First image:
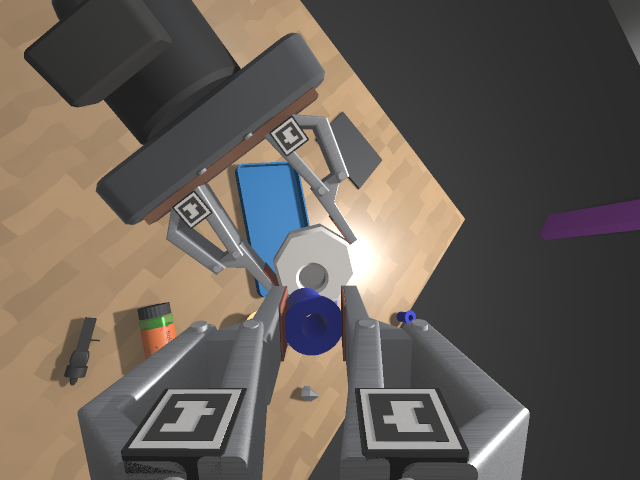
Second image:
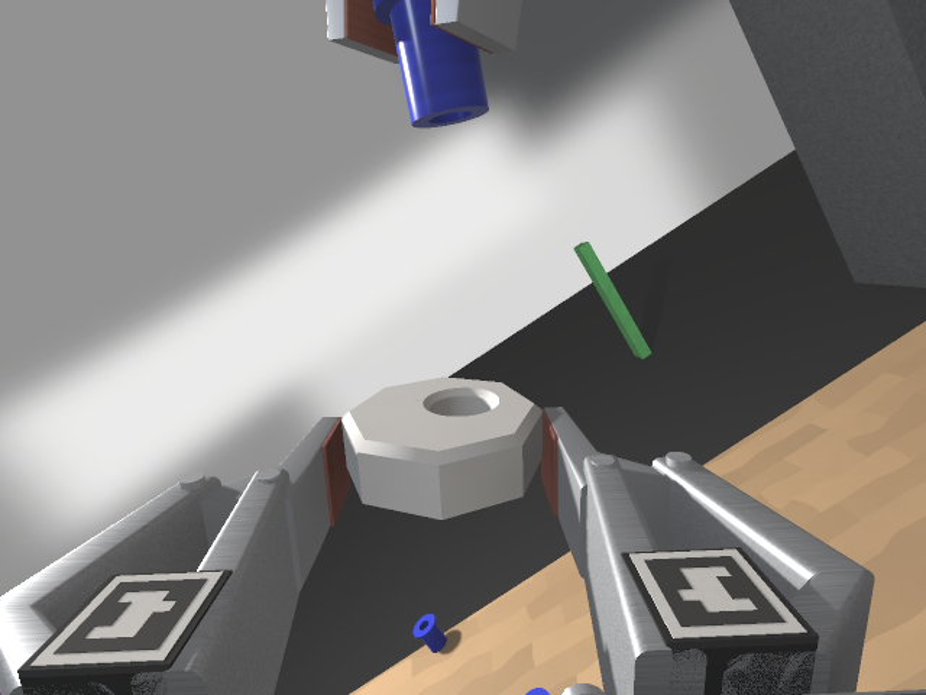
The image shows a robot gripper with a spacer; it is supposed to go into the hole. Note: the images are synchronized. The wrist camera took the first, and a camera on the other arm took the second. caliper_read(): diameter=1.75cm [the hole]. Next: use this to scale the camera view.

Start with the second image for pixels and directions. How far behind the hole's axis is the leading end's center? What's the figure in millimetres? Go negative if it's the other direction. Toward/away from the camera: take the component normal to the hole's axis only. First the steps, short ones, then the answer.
The second image: leading end at [450, 117], hole at [461, 401]
The first image: leading end at [304, 306], hole at [312, 278]
Let g be the gap along the axis, d the offset away from the second image's camera, and s the offset to the right in the second image
s ≈ 0.5 mm
In the second image it looks 61.4 mm out along the axis: 0.93 g + 0.37 d = 61.4
In the first image it looks 11.6 mm out along the axis: 0.3 g + 0.85 d + 0.44 s = 11.6
Solving: g = 70.6 mm, d = -11.5 mm
=> -11.5
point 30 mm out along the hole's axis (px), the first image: [315, 294]
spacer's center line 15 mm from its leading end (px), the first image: [310, 318]
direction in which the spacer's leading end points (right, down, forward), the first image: [-0.21, -0.13, 0.97]
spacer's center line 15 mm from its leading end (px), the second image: [436, 42]
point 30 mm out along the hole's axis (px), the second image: [456, 294]
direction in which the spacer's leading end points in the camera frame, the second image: [0.19, 0.95, 0.24]
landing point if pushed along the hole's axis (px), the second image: [463, 417]
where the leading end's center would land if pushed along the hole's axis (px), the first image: [301, 265]
